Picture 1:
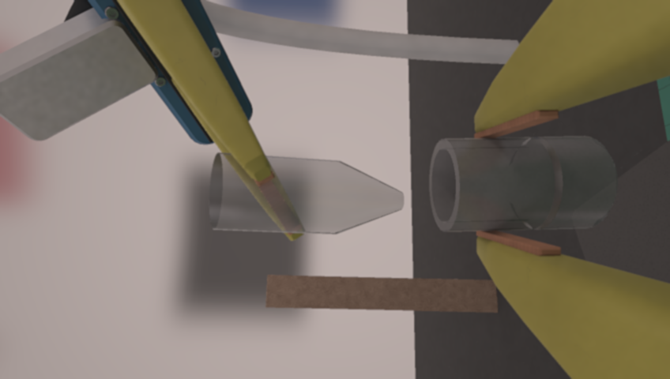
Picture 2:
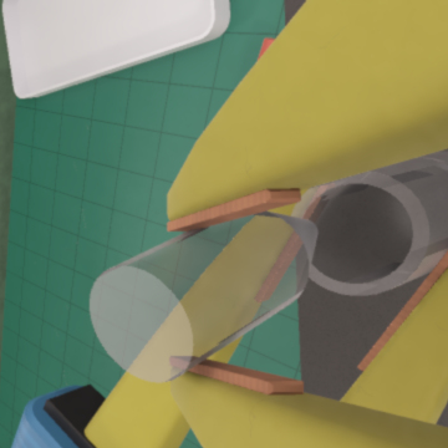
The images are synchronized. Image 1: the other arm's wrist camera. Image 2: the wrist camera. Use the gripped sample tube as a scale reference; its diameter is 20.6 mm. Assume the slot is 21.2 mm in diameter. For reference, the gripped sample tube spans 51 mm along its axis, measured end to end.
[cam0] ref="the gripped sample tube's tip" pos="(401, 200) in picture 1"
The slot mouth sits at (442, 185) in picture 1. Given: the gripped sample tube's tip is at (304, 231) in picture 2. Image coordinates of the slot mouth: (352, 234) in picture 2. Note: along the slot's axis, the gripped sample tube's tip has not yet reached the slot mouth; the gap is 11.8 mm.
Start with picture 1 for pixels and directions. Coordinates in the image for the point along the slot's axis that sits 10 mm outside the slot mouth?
(407, 186)

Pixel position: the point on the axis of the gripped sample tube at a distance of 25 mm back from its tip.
(314, 196)

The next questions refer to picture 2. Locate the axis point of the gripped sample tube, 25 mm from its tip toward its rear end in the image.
(231, 272)

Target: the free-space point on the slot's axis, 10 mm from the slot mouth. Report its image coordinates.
(326, 242)

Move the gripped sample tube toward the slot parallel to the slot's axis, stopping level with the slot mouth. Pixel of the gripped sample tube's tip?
(335, 222)

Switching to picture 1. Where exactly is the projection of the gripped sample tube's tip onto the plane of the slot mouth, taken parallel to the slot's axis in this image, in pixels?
(442, 199)

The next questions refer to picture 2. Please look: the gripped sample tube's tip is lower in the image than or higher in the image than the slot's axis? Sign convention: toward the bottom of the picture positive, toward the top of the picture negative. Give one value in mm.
-4

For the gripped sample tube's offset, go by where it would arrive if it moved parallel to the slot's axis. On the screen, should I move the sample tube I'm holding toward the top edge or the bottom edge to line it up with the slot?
bottom

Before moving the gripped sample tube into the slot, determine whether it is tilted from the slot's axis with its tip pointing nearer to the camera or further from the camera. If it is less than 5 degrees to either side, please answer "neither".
neither

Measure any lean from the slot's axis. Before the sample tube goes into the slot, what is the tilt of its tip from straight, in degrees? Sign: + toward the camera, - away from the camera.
+2°

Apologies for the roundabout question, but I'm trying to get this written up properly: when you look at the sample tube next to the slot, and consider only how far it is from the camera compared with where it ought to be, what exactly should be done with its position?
Move it closer to the camera

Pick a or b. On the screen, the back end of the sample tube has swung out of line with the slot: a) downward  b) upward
a

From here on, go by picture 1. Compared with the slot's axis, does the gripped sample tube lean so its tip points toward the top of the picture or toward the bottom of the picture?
down

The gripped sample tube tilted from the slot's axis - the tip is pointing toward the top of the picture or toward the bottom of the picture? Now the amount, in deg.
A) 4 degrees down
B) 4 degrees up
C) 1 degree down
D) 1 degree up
A
